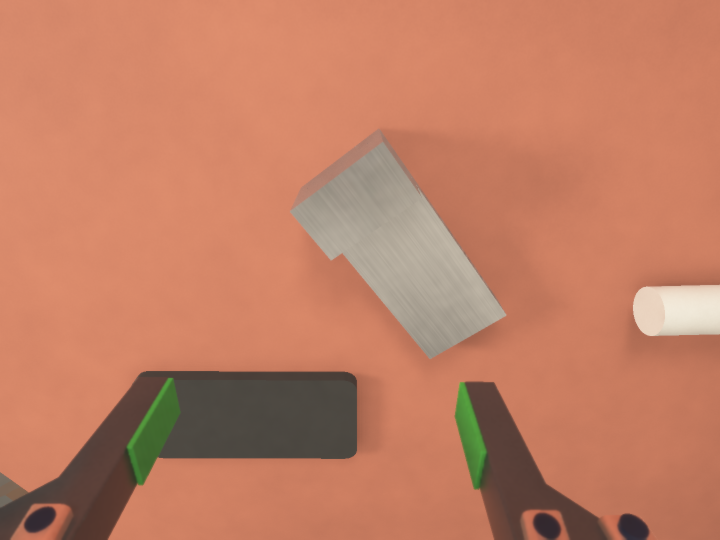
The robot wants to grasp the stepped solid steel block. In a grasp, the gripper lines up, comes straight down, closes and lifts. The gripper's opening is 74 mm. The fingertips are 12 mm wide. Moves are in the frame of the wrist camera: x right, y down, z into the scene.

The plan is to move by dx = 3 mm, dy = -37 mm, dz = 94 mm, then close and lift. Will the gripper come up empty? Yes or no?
Yes

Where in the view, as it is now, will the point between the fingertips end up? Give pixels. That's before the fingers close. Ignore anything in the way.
[343, 264]
